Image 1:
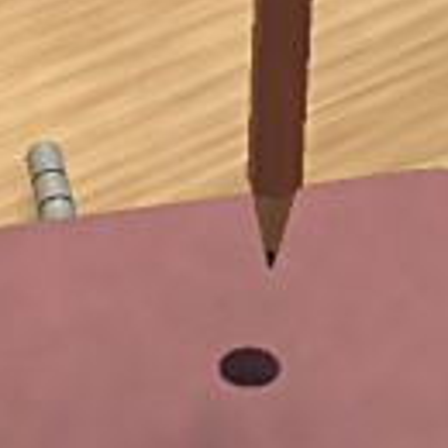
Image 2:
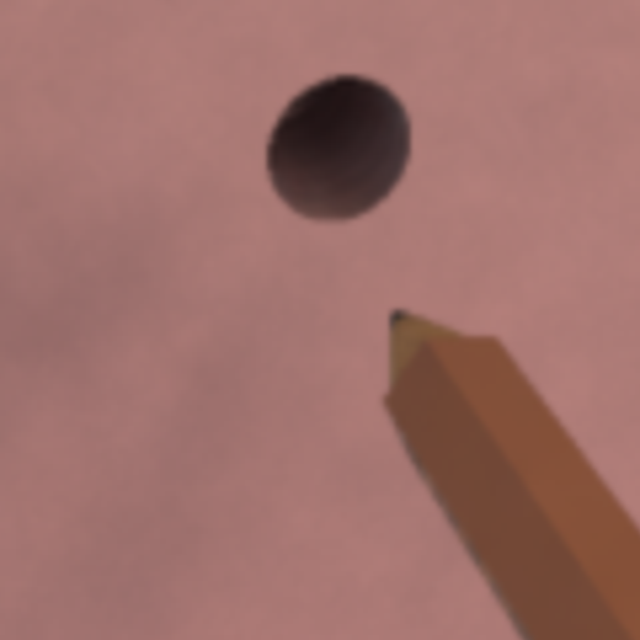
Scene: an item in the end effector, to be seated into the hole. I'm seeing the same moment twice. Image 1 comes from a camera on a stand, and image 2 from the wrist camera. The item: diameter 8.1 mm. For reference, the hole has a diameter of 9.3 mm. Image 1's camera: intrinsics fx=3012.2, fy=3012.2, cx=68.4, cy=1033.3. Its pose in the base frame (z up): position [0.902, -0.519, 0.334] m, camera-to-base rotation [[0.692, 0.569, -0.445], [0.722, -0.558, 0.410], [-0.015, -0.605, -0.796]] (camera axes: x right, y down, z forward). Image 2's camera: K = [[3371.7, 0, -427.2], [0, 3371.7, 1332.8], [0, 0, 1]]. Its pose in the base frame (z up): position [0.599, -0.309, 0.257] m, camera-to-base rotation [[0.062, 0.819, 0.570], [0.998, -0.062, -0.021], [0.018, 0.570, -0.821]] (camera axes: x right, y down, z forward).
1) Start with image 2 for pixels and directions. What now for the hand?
Move the item 3.9 mm up in the image. Then push it straight in.
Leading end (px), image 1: (270, 266)
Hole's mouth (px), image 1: (249, 367)
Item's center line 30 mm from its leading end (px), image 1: (278, 87)
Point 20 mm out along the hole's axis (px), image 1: (253, 259)
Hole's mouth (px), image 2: (339, 149)
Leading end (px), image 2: (396, 315)
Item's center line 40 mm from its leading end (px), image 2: (570, 572)
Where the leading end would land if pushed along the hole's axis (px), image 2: (325, 210)
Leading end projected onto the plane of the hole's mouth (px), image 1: (265, 381)
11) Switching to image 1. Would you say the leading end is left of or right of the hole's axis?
Right
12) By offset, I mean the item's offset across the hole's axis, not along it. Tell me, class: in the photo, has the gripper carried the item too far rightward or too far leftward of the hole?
It has carried it too far rightward.
